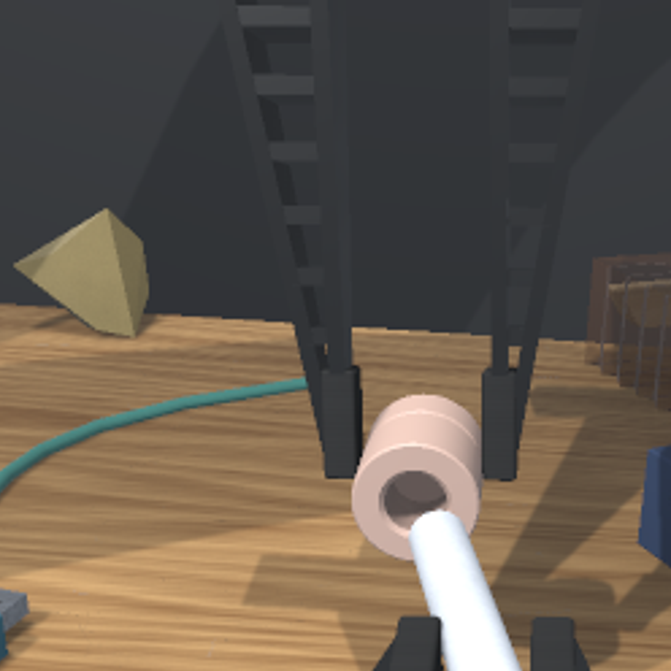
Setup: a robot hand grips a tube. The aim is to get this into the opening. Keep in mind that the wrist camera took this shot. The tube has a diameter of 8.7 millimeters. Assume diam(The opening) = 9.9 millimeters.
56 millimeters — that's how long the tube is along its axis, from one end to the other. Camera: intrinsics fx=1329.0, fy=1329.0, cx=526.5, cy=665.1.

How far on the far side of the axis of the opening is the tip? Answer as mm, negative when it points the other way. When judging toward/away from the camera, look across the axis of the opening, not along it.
0.3
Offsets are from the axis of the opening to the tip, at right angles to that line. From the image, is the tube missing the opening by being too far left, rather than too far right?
No
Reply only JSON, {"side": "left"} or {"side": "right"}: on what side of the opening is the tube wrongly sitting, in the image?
{"side": "right"}
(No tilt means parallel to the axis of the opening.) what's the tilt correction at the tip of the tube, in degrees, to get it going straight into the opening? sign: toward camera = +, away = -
+3°
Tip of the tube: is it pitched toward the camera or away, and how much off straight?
Away, 3°
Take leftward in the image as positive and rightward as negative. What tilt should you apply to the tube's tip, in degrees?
-12°
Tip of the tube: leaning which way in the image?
Left
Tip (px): (437, 537)
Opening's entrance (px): (415, 504)
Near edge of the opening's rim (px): (420, 475)
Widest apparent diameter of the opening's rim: 64 px
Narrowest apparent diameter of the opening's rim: 58 px
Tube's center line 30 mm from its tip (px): (470, 631)
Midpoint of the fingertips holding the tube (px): (486, 645)
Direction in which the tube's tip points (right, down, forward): [-0.20, -0.49, 0.85]
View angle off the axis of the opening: 24 degrees
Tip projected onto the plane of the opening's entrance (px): (441, 512)
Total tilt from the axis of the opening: 12 degrees
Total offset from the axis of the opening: 4.3 mm
